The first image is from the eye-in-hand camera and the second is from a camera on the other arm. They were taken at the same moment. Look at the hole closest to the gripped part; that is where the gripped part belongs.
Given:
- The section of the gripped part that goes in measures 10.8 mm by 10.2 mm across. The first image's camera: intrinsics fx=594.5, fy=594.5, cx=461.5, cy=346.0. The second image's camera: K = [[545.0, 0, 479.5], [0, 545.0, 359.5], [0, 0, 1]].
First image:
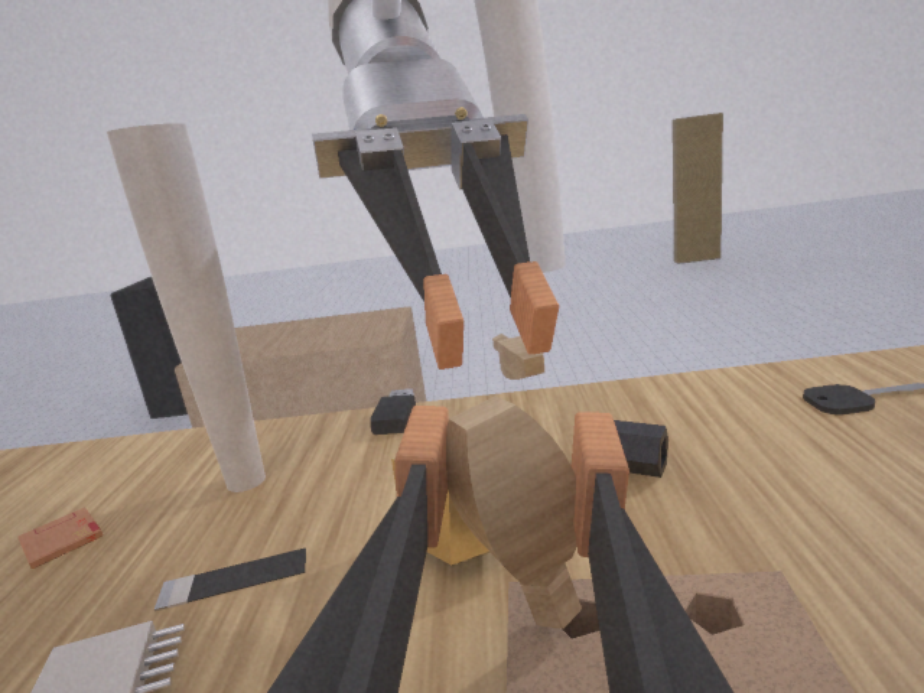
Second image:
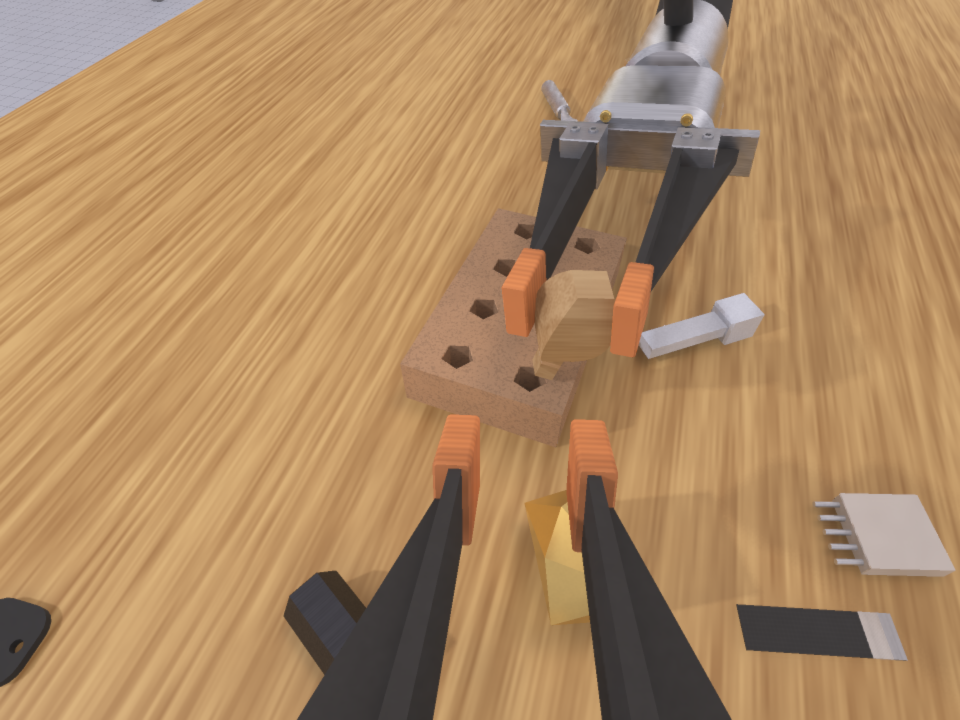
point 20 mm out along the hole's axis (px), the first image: (572, 544)
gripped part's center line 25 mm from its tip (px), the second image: (565, 331)
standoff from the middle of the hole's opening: 4.2 mm
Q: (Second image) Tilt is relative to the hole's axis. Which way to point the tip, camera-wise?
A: Toward the camera.
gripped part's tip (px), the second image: (544, 368)
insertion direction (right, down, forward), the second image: [0.01, 0.63, 0.78]
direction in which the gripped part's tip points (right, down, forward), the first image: [0.34, 0.91, 0.23]
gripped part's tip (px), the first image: (557, 612)
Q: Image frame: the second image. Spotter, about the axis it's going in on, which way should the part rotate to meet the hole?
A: Clockwise
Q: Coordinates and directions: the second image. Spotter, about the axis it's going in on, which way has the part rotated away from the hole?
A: Counterclockwise
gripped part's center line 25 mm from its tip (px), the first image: (522, 518)
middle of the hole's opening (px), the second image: (530, 377)
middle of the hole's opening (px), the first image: (578, 616)
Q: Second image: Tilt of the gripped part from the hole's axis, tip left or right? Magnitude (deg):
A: 12° left
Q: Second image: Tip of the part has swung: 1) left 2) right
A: 1
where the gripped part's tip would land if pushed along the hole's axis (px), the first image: (559, 627)
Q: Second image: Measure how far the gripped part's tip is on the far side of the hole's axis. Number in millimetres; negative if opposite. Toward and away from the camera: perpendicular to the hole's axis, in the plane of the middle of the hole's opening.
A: 2.0
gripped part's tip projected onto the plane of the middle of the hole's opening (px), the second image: (543, 374)
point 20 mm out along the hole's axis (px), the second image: (533, 343)
